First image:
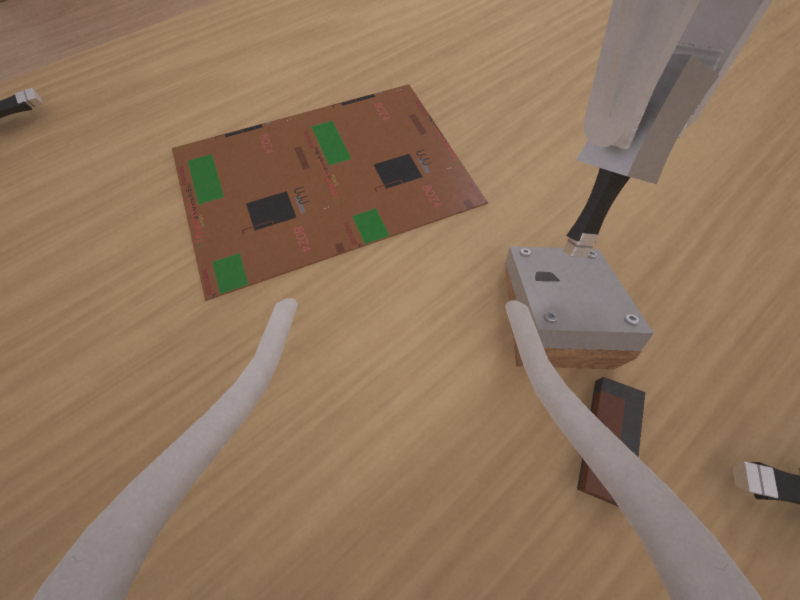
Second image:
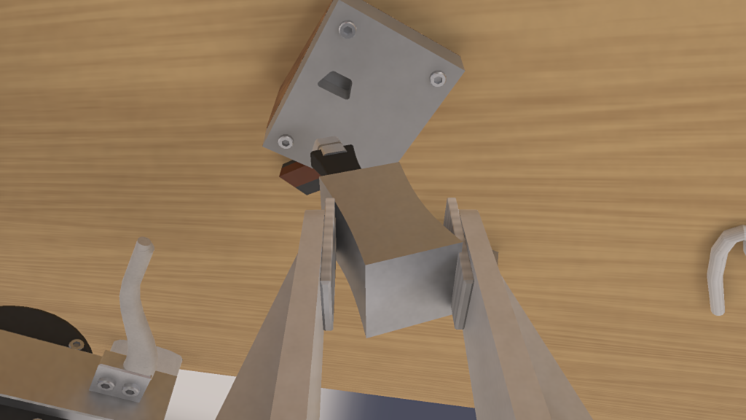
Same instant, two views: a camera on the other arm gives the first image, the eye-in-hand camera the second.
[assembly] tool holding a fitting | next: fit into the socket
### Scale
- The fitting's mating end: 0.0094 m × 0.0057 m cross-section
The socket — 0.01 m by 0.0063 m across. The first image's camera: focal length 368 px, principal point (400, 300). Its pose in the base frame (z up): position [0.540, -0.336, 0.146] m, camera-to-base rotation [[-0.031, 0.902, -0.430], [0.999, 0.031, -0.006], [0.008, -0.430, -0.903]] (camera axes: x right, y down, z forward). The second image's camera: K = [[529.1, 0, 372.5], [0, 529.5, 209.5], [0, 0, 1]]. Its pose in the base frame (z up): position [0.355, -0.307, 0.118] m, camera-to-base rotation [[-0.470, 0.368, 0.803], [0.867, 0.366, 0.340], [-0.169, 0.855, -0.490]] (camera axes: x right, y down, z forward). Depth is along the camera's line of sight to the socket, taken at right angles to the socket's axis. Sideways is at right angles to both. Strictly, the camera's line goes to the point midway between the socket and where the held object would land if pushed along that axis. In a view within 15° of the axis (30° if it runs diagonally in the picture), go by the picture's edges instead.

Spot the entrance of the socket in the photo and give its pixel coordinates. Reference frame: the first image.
(545, 276)
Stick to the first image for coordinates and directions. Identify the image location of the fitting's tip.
(573, 254)
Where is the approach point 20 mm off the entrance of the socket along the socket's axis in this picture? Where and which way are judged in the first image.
(561, 233)
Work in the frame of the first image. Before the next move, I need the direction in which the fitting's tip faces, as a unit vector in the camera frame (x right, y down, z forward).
[-0.25, 0.85, 0.46]
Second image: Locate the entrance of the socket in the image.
(337, 84)
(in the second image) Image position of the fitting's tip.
(326, 146)
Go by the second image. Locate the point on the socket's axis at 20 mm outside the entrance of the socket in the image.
(335, 121)
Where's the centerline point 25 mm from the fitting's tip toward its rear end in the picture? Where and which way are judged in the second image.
(355, 195)
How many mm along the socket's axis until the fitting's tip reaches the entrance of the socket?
17.5 mm
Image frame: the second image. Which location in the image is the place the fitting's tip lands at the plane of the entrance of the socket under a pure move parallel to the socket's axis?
(329, 112)
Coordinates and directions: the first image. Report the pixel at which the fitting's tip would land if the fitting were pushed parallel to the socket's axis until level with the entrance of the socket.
(557, 291)
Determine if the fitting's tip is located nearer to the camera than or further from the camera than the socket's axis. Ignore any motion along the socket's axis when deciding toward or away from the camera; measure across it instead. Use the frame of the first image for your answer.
nearer
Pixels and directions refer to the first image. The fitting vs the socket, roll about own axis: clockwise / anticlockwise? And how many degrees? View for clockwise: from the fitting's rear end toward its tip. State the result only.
29° anticlockwise
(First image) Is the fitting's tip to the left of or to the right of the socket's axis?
right
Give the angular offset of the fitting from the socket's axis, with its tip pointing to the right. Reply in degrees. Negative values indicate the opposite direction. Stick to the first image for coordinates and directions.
-5
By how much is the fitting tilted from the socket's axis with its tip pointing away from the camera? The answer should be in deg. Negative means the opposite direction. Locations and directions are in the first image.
-18
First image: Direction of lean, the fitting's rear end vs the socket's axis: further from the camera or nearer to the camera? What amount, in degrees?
18° further
